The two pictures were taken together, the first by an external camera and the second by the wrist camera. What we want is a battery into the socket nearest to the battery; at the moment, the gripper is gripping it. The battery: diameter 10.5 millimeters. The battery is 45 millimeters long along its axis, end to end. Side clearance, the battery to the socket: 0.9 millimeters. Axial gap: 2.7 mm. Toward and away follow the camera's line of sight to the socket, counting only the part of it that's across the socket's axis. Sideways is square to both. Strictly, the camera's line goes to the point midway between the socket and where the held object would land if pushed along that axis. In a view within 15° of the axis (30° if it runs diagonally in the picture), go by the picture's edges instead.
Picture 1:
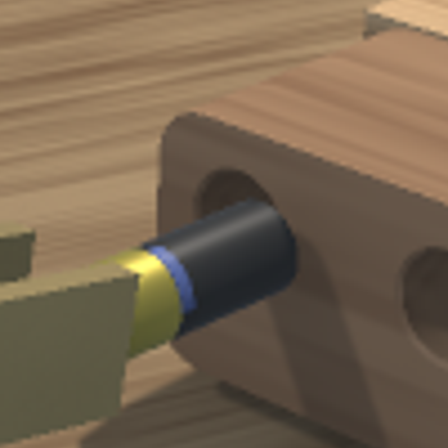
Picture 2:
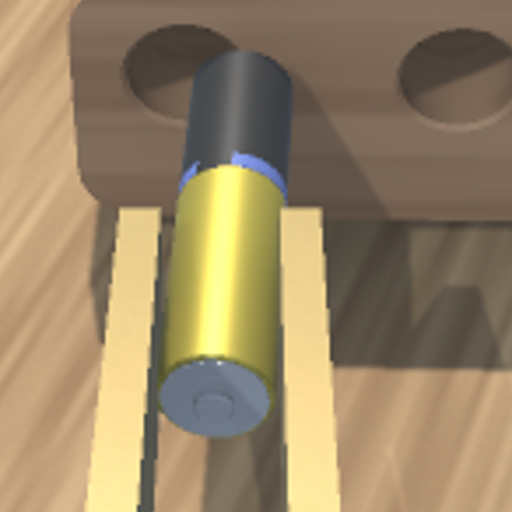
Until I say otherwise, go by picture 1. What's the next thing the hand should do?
Shift the battery 3.0 mm toward the top of the picture and 5.2 mm away from the viewer. Then guide it straight in.
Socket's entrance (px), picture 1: (238, 226)
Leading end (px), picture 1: (264, 245)
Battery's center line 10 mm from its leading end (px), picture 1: (202, 272)
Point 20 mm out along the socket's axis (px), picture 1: (115, 282)
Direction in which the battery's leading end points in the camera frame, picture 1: [0.71, -0.17, 0.68]
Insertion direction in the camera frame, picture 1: [0.69, -0.18, 0.70]
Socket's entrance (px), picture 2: (185, 77)
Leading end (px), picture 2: (242, 88)
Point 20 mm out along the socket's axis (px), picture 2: (175, 202)
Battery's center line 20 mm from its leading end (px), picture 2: (231, 216)
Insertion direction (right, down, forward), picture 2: [0.02, -0.67, 0.74]
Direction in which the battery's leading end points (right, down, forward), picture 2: [0.05, -0.67, 0.74]
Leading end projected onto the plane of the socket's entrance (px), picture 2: (243, 73)
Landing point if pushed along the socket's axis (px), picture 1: (280, 238)
